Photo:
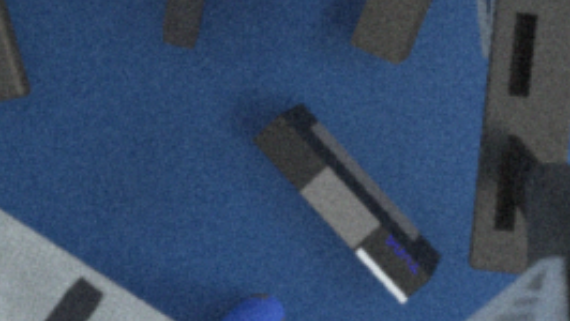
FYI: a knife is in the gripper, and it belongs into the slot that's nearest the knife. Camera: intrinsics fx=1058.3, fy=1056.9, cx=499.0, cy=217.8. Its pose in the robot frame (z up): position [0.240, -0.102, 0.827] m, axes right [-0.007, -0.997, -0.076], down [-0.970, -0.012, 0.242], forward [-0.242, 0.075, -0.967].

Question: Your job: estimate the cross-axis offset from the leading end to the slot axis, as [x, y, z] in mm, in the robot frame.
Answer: [-7.4, 0.9, 0.3]
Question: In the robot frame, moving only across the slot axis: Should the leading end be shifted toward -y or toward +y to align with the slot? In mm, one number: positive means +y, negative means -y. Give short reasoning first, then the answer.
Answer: Move to the right ≈ -0.9 mm, along [0.00, -1.00, -0.01]
Move toward the bottom of the picture ≈ 7.4 mm, along [-1.00, 0.00, 0.04]
y: -0.9 × -1.0 + 7.4 × 0.0 = 0.9 mm
So: 0.9
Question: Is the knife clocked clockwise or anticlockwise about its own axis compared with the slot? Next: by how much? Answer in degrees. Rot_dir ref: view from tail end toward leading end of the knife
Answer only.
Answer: Anticlockwise, 8°
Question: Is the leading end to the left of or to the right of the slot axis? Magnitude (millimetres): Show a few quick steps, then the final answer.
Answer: Leading end at (511, 162), slot at (507, 191)
Gap along the axis ≈ 0.5 mm
Pushed straight in, it lands at (511, 161)
Its miss has a component of 3.8 px to the right
Scale that way ≈ 4.15 px/mm
Offset = 3.8 / 4.15 = 0.9 mm
So: Right, 0.9 mm
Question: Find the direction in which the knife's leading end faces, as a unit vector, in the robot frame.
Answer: [0.00, 0.20, -0.98]
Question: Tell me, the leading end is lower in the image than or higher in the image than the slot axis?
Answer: Higher
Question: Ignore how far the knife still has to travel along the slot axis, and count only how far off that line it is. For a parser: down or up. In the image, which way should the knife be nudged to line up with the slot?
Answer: down
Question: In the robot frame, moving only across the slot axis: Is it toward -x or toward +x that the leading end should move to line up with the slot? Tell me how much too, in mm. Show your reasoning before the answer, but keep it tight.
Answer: Move to the right ≈ -0.9 mm, along [0.00, -1.00, -0.01]
Move toward the bottom of the picture ≈ 7.4 mm, along [-1.00, 0.00, 0.04]
x: -0.9 × 0.0 + 7.4 × -1.0 = -7.4 mm
So: -x, 7.4 mm
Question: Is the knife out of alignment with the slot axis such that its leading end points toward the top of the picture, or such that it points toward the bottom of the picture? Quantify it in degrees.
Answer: Up, 2°
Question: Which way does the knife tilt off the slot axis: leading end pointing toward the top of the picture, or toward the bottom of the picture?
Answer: Up
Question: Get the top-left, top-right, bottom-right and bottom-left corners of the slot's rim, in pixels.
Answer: (501, 150), (522, 153), (513, 232), (492, 229)
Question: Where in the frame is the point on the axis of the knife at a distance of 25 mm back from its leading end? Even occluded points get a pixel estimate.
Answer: (526, 183)
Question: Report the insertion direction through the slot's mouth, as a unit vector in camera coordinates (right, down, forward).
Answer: [0.07, -0.21, 0.98]
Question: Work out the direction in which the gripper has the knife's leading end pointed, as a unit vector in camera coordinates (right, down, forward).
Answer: [-0.12, -0.24, 0.96]
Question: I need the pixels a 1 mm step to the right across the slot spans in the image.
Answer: 4.1
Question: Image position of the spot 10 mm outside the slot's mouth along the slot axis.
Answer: (504, 199)
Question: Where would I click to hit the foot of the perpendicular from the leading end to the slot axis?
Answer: (507, 192)
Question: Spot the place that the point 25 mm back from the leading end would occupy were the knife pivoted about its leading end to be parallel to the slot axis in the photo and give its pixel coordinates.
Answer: (504, 179)
